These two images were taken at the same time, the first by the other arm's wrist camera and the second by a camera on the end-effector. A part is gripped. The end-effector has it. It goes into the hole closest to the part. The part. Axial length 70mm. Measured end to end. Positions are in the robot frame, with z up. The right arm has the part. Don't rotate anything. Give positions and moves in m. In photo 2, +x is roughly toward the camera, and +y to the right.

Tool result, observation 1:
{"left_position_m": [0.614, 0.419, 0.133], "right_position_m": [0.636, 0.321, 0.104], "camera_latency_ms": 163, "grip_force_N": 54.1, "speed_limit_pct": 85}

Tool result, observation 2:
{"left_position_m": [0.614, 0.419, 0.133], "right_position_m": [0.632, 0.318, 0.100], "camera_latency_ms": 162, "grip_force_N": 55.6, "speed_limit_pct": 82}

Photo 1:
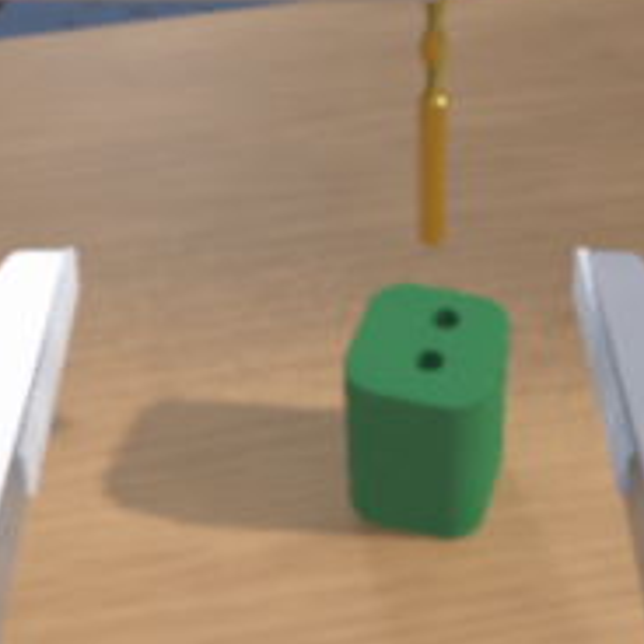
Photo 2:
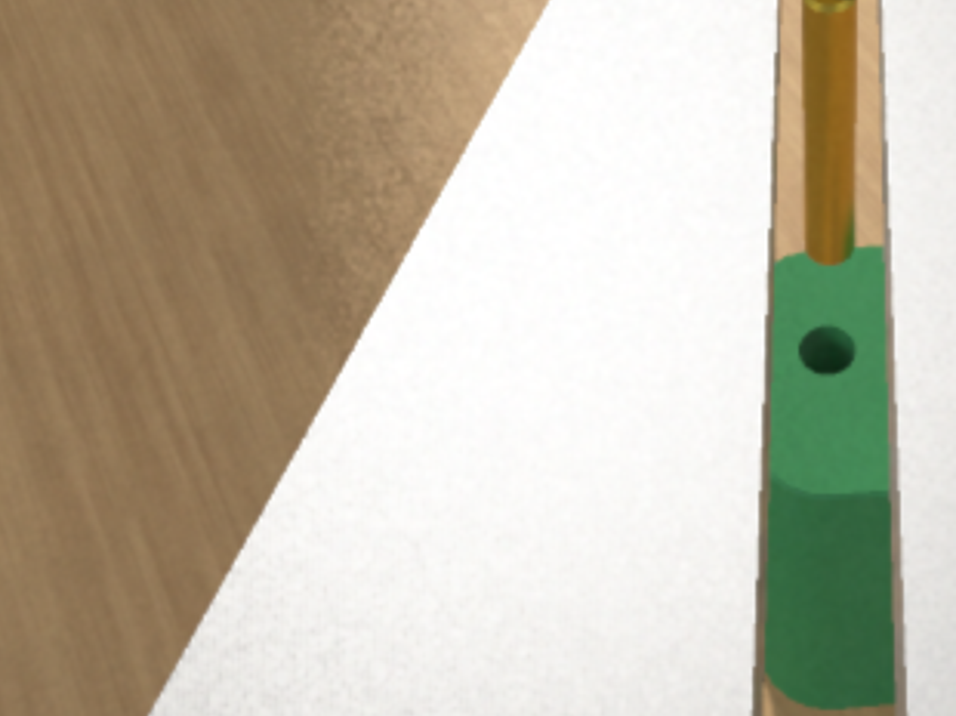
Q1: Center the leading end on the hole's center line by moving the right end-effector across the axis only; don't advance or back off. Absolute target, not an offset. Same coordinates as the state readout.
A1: [0.629, 0.318, 0.100]

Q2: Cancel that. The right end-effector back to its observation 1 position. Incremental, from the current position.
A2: [0.004, 0.003, 0.004]

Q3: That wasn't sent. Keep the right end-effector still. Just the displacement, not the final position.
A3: [0.000, 0.000, 0.000]
